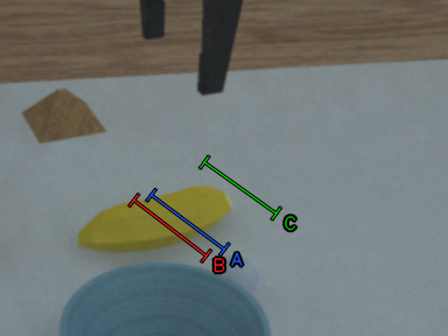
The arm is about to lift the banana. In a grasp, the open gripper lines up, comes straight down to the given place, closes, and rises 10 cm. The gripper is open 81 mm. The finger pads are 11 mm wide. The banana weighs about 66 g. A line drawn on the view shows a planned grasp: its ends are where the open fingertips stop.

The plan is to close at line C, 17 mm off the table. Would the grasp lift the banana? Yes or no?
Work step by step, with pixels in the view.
Open fingertips: (204, 162) and (276, 213)
Way in: clear.
Between the pads: nothing. They close 9 mm to the side of it.
Answer: No
